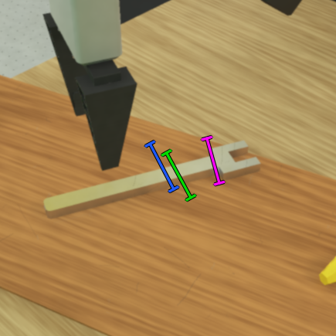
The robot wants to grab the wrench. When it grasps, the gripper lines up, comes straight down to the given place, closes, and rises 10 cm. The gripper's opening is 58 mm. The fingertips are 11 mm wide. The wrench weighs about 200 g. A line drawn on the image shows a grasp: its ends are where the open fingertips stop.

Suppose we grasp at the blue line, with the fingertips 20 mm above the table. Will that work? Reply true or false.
false
